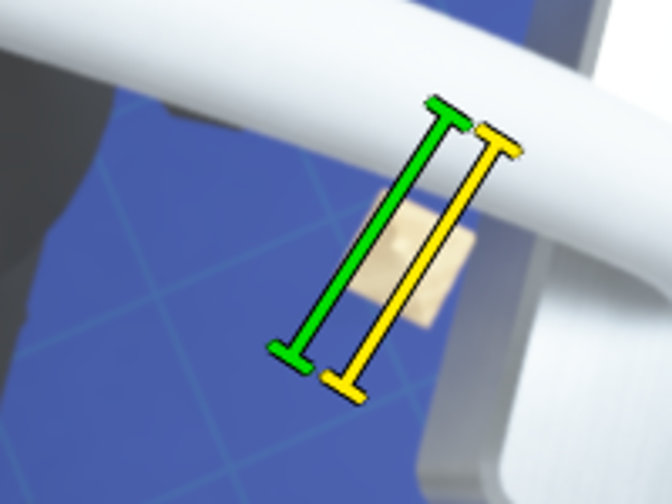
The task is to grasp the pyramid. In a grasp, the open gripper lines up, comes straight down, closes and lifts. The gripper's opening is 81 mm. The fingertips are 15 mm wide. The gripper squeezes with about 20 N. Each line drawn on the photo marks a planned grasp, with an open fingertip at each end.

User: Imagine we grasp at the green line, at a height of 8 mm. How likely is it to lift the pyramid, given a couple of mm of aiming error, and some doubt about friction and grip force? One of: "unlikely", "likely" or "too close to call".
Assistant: unlikely
